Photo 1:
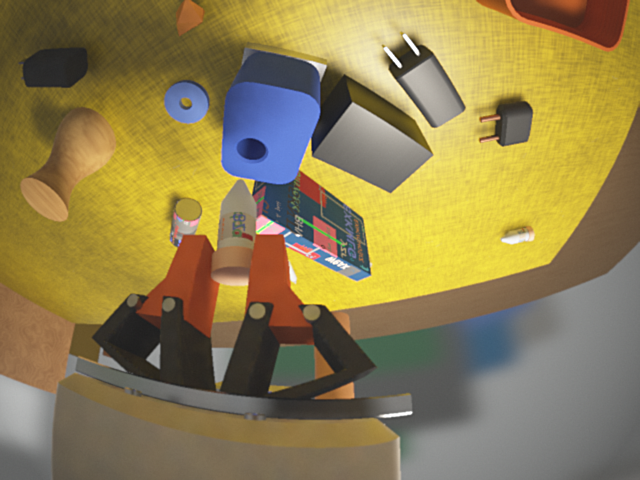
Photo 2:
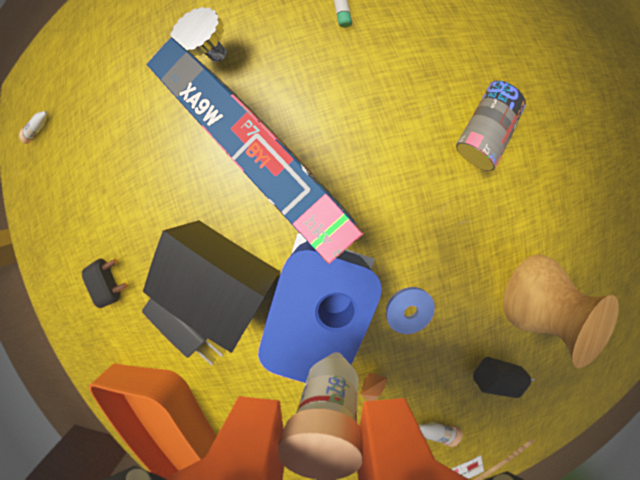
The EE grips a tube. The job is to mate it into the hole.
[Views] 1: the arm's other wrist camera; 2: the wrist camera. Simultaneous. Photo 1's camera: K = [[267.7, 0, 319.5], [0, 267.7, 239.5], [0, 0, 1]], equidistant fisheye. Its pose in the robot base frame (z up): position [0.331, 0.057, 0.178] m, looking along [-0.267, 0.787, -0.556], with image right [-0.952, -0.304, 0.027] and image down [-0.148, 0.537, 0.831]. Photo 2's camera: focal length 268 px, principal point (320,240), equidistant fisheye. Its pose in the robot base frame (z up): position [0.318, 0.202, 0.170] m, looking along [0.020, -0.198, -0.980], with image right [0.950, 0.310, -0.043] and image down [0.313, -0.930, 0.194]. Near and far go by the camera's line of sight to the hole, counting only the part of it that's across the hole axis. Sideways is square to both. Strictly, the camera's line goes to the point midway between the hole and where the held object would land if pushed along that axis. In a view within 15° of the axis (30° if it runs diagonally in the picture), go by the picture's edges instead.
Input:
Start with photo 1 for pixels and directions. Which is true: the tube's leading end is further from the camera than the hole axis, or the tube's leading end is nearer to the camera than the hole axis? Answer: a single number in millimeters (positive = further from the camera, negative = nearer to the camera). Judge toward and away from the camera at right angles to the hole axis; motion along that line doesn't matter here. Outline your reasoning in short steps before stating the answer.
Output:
Photo 1: tip at (240,182), hole at (250,151)
Photo 2: tip at (336,356), hole at (336,312)
Let g be the gap along the axis, d the offset away from photo 1's camera, and s the offset to the right in photo 1
s ≈ -1.4 mm
In photo 1 it looks 14.9 mm out along the axis: 0.69 g + 0.72 d = 14.9
In photo 2 it looks 16.2 mm out along the axis: 0.38 g - 0.81 d - 0.45 s = 16.2
Solving: g = 28.0 mm, d = -6.1 mm
Answer: -6.1
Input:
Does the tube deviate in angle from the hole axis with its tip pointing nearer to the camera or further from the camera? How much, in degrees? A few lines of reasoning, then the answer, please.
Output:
If it were straight, the tube would be seen about 50° from end-on
It's seen about 48° from end-on
Its rear end leans 50 - 48 = 2° nearer to the camera, so its tip points further from the camera
Answer: further, 2°
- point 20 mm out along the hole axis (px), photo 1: (244,178)
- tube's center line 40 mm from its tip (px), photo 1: (236,260)
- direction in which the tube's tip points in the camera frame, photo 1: [-0.12, -0.87, 0.49]
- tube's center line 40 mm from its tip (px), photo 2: (322,439)
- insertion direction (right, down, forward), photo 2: [0.02, -0.11, 0.99]
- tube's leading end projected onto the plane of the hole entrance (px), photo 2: (333,325)
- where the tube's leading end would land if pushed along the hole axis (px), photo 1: (250,142)
